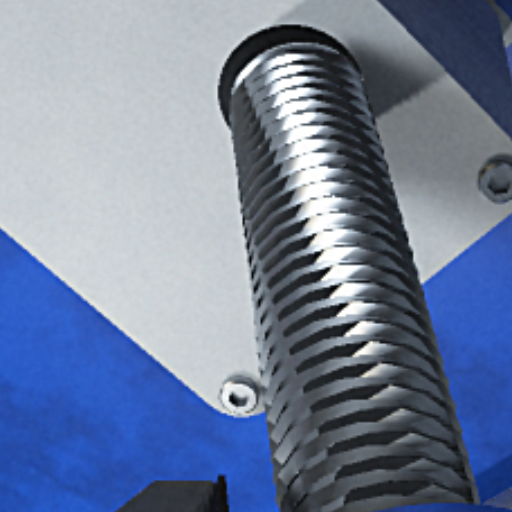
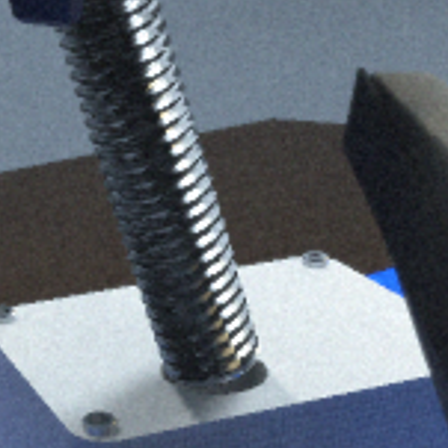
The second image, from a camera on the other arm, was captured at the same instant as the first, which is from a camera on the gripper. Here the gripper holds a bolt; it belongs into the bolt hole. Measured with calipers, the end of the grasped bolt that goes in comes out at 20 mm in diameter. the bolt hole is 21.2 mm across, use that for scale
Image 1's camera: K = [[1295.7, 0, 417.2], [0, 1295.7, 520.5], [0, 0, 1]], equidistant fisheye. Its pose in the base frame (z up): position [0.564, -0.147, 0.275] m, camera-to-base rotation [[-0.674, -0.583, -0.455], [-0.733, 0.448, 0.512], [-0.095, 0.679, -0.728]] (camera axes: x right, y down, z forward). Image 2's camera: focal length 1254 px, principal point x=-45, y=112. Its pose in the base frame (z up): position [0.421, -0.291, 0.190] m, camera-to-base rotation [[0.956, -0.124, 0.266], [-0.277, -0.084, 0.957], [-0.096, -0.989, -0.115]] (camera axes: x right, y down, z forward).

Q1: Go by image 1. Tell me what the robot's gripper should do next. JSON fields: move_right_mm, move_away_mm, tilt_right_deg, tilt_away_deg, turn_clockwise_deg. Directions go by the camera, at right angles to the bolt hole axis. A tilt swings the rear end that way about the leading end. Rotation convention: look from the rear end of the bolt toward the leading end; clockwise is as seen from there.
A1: {"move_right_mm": -1.1, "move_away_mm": 0.4, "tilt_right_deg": -13, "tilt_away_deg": -9, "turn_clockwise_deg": 0}
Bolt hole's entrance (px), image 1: x=291, y=94
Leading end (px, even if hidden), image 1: x=297, y=99
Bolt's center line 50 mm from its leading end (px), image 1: x=342, y=327
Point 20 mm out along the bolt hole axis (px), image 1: x=277, y=144
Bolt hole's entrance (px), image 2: x=213, y=370
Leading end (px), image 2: x=212, y=360
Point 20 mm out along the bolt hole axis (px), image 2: x=212, y=277
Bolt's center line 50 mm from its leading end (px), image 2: x=143, y=136
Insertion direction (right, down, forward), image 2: [0.06, 0.97, 0.24]
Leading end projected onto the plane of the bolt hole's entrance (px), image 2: x=212, y=372
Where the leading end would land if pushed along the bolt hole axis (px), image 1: x=299, y=93
